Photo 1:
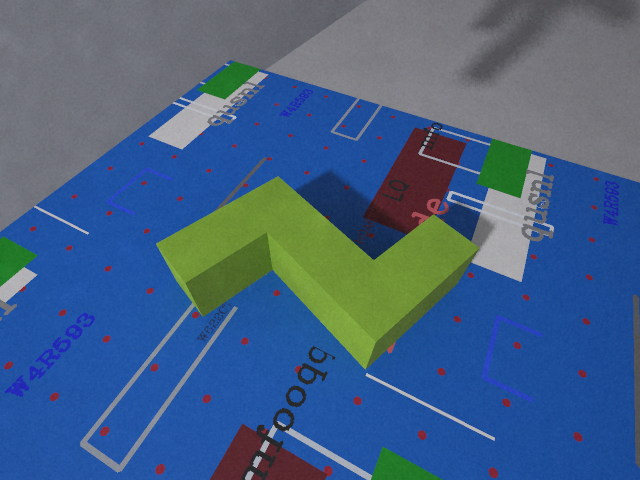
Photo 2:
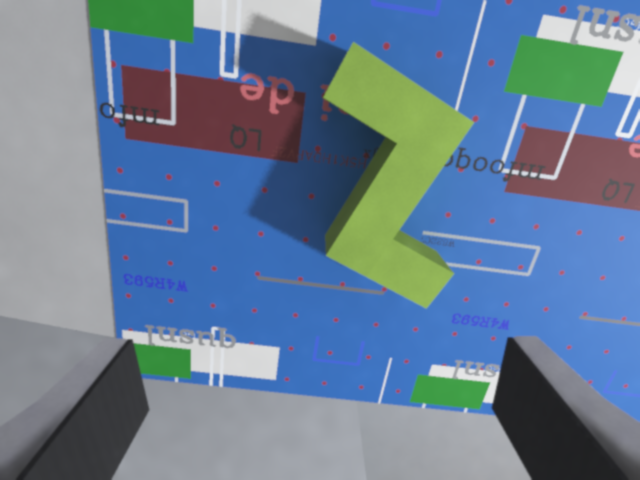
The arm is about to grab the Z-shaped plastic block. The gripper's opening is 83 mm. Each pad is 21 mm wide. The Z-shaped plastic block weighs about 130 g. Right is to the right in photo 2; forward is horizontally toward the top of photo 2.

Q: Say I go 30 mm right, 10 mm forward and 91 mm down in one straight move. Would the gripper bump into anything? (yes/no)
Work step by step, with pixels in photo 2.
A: Path of the gripper's tip: (320, 374) to (385, 214)
Height above the table: 144 mm to 53 mm
Nothing is in the way.
Answer: no
